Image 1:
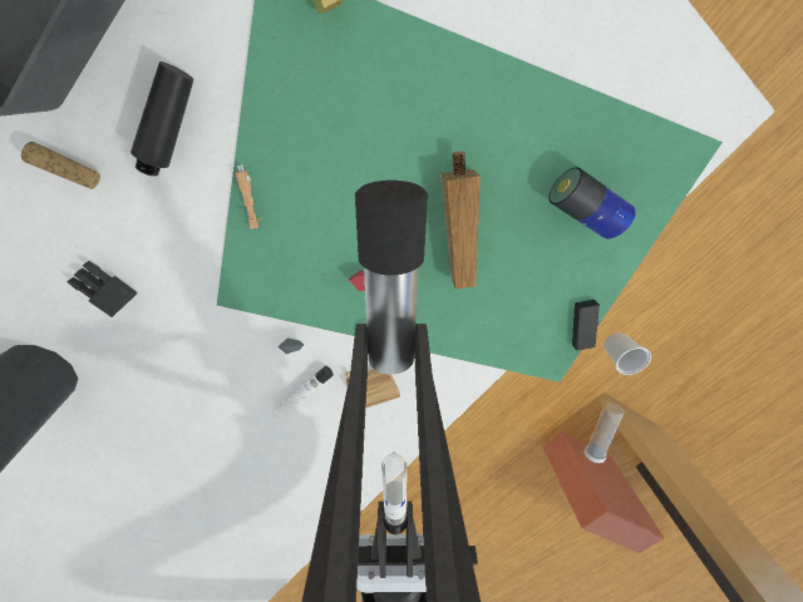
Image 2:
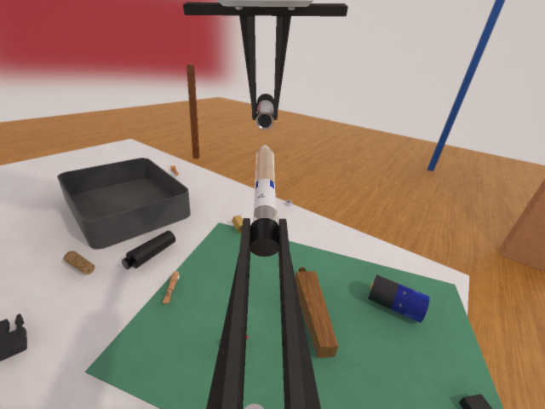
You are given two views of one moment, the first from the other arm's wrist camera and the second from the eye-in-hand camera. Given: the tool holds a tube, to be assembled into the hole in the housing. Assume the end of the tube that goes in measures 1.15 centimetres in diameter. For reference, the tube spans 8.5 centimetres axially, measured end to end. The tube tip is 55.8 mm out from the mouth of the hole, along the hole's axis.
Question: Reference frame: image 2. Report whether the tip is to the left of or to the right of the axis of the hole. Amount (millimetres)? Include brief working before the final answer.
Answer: Tip at (265, 146), hole at (264, 121)
Gap along the axis ≈ 55.8 mm
Pushed straight in, it lands at (266, 120)
Its miss has a component of 1.4 px to the right
Scale that way ≈ 1.16 px/mm
Offset = 1.4 / 1.16 = 1.2 mm
Answer: 1.2 mm right

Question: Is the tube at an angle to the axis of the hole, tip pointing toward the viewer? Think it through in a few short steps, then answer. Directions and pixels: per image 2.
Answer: If it were straight, the tube would be seen about 23° from end-on
It's seen about 32° from end-on
Its rear end leans 32 - 23 = 9° away from the viewer, so its tip points toward the viewer
Answer: yes

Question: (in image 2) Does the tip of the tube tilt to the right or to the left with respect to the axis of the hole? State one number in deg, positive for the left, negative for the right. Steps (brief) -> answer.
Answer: Tip at (265, 146)
50 mm back along its center line: (264, 195)
If it were straight, that would be at (263, 184)
The difference has a component of 1.9 px to the right
At about 1.84 px/mm, that's 1.9 / 1.84 = 1.0 mm
Its rear end leans asin(1.0 / 50) = 1° that way, so its tip points to the left
Answer: 1
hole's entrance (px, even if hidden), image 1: (391, 358)
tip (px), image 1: (394, 455)
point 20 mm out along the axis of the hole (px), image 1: (391, 397)
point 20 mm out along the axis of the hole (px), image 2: (264, 129)
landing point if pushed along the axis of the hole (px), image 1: (394, 359)
